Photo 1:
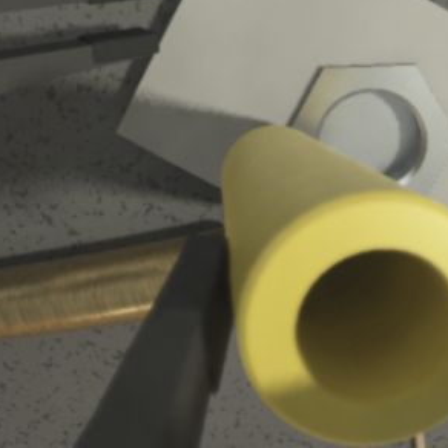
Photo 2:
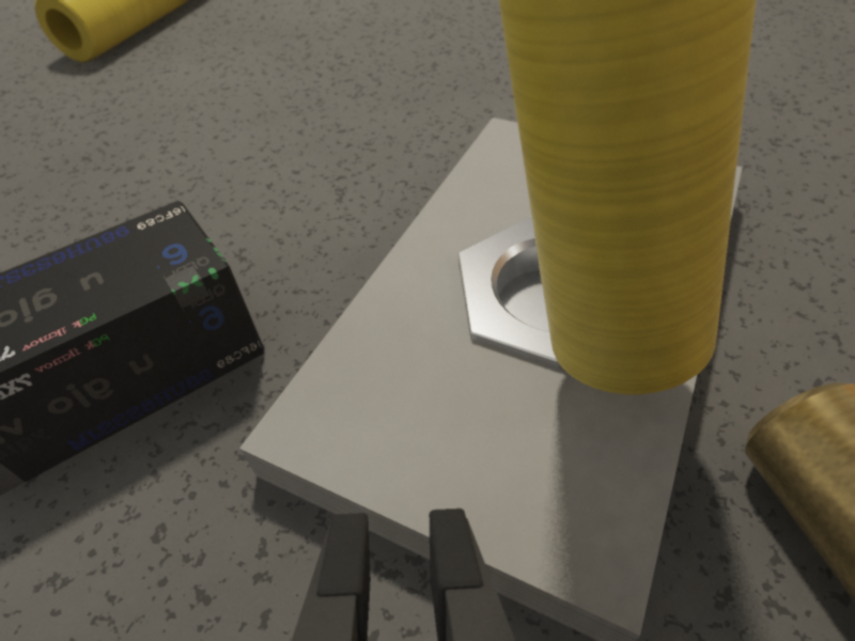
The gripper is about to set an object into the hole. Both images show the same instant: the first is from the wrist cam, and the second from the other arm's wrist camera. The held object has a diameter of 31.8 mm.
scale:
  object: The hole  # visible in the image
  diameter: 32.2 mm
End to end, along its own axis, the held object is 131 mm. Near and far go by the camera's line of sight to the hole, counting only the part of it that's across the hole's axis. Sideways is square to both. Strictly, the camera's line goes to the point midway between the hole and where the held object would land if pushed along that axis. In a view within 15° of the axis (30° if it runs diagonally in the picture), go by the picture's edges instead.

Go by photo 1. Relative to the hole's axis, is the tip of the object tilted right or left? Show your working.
Tip at x=275, y=178
50 mm back along its center line: x=294, y=208
If it were straight, that would be at x=268, y=249
The difference has a component of 32.0 px right
At about 4.45 px/mm, that's 32.0 / 4.45 = 7.2 mm
Its rear end leans asin(7.2 / 50) = 8° that way, so its tip points left
Answer: Left
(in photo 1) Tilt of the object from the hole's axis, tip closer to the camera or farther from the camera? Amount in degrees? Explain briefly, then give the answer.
If it were straight, the object would be seen about 19° from end-on
It's seen about 9° from end-on
Its rear end leans 19 - 9 = 10° closer to the camera, so its tip points farther from the camera
Answer: 10° farther
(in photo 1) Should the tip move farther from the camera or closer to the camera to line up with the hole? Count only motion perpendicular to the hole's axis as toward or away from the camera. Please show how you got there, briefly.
Photo 1: tip at x=275, y=178, hole at x=371, y=143
Photo 2: tip at x=629, y=334, hole at x=560, y=281
Let g be the gap along the axis, d the offset away from photo 1's camera, and s the offset to the right in photo 1
s ≈ -30.1 mm
In photo 1 it looks 0.5 mm out along the axis: 0.29 g + 0.93 d + 0.22 s = 0.5
In photo 2 it looks -8.5 mm out along the axis: 0.72 g + 0.28 d + 0.63 s = -8.5
Solving: g = 13.1 mm, d = 3.6 mm
Answer: Closer
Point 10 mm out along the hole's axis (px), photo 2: x=565, y=252
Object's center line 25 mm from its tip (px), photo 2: x=627, y=234
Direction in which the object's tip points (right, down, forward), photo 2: [0.25, 0.72, 0.65]
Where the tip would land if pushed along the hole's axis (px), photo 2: x=616, y=372
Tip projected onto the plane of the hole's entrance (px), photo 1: x=276, y=164
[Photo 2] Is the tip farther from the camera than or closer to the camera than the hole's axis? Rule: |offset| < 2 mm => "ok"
Closer
